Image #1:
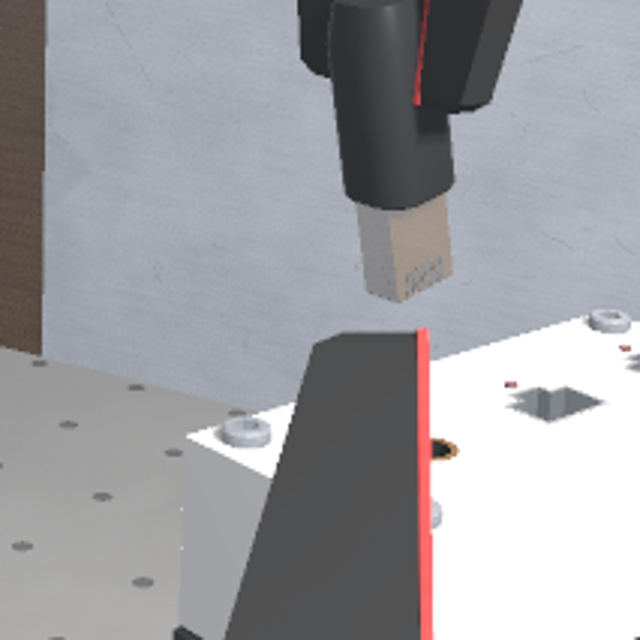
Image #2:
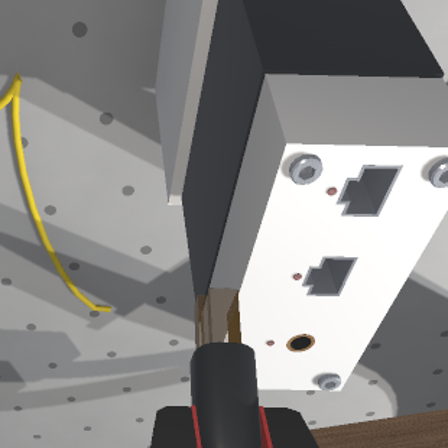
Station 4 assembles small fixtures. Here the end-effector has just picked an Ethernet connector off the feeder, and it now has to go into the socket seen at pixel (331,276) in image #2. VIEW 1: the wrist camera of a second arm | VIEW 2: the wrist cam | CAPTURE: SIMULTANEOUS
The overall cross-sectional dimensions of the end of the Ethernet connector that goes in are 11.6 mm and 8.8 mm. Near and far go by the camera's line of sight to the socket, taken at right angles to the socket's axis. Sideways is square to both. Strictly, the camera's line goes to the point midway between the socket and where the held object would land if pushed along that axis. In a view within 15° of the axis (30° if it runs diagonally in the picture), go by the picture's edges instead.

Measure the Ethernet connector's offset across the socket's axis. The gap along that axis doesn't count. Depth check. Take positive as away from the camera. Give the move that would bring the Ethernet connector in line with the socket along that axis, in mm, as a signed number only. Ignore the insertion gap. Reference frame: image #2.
+12.0
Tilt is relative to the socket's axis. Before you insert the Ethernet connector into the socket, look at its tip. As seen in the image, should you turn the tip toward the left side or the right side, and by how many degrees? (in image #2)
The left side, 6.2 degrees
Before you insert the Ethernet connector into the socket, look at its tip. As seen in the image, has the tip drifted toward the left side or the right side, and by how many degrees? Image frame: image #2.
The right side, 6.2 degrees
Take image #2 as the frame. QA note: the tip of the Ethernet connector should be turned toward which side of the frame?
Left
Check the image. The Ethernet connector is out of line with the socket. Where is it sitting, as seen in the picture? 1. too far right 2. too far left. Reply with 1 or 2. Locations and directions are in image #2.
2
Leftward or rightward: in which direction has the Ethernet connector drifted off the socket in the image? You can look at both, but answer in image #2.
Leftward
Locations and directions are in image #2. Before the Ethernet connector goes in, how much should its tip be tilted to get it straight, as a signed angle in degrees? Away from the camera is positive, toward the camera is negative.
+10.1°
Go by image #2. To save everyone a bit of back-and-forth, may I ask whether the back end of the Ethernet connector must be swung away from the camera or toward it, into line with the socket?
Toward
